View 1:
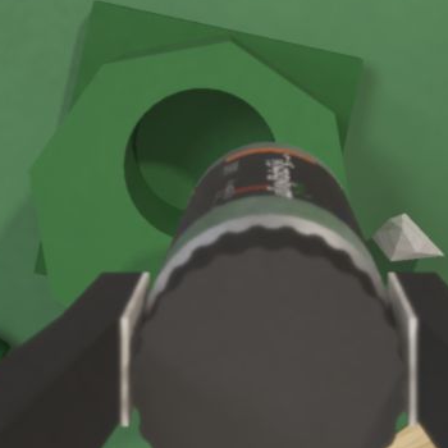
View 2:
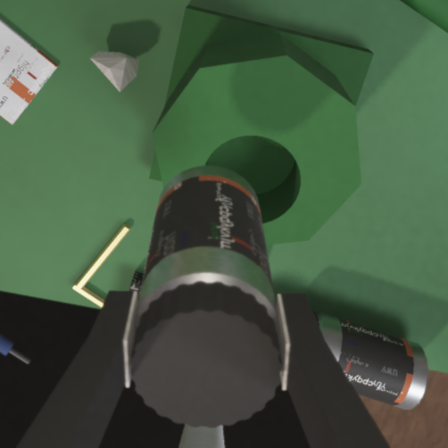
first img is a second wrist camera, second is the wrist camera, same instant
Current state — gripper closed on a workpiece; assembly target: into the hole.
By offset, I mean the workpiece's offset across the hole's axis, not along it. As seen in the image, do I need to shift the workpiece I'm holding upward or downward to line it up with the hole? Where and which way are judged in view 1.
upward
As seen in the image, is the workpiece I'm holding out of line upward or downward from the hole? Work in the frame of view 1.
downward
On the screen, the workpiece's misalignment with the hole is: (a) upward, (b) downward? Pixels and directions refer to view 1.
(b) downward
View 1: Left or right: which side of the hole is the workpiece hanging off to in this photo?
right
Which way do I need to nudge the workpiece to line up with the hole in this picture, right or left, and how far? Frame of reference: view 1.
Left, 18.7 mm
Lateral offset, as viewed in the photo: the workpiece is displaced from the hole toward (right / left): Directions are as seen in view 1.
Right
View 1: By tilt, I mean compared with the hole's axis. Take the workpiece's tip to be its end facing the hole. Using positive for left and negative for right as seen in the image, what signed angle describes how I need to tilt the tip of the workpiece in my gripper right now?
3.4°
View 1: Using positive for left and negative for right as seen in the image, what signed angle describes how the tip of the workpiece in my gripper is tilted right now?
-3.4°
